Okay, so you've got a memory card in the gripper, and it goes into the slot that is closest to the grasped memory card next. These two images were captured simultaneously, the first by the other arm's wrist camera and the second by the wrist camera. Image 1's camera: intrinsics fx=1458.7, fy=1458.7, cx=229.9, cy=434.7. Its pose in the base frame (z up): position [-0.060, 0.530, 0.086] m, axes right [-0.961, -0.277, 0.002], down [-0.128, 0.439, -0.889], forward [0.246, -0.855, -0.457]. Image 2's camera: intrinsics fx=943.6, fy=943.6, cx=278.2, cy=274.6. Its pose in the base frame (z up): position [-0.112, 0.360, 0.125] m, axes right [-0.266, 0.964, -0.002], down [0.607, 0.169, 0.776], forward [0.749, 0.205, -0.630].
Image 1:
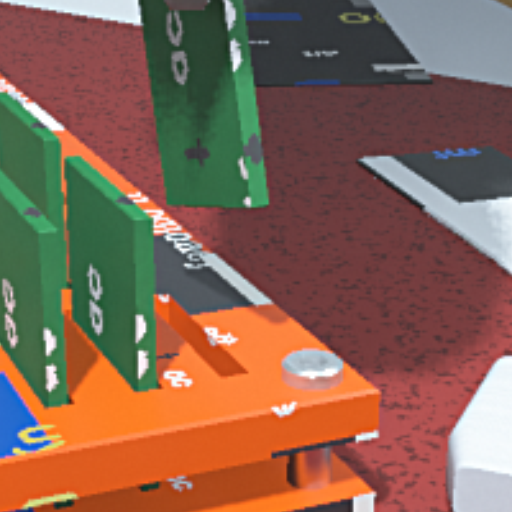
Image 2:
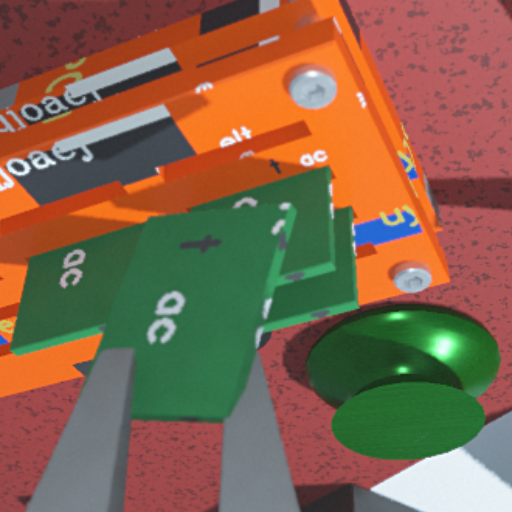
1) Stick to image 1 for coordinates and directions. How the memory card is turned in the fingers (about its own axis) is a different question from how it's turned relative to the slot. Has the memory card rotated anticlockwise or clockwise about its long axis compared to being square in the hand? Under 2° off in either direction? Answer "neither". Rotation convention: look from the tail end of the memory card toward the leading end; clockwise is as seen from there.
Anticlockwise
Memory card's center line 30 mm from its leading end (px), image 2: (155, 403)

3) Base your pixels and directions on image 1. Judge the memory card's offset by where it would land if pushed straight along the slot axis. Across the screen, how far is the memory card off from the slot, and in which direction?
3 mm to the right

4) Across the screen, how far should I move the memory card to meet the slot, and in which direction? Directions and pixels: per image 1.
3 mm to the left
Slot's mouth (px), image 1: (193, 333)

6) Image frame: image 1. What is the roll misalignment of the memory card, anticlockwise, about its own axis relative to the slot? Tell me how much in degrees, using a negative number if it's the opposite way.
+2

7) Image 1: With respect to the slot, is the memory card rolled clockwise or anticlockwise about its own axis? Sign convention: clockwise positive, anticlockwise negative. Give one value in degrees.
-2

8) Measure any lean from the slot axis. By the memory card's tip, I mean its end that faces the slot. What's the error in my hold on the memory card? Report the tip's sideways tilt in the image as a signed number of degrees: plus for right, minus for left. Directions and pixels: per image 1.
7°
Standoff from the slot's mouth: 15 mm
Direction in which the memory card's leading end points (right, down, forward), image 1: [0.13, 0.96, 0.23]
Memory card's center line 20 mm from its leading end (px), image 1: (190, 24)
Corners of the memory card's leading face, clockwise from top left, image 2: (148, 215), (290, 200), (297, 210), (155, 223)
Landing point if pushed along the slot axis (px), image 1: (215, 329)
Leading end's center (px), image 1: (215, 206)
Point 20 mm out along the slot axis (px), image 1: (191, 167)
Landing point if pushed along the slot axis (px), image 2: (223, 139)
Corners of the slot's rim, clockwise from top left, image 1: (142, 298), (168, 294), (249, 372), (221, 377)
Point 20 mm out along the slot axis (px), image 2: (227, 251)

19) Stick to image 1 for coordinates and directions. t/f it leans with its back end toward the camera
false

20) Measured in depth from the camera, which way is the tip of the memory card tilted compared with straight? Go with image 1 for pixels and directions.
Toward the camera
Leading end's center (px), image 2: (219, 212)
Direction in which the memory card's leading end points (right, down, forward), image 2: [0.24, -0.83, 0.50]

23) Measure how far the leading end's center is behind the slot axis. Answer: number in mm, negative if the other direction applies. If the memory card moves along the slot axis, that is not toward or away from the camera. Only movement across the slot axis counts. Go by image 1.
+1

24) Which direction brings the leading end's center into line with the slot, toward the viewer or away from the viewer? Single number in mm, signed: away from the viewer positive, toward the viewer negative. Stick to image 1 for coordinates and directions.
-1
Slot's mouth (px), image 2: (232, 152)

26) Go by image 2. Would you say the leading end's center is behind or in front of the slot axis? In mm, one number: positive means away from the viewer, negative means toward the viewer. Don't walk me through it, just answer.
-2

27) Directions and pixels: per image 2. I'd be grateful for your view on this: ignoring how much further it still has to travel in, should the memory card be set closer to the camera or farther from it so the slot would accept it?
farther
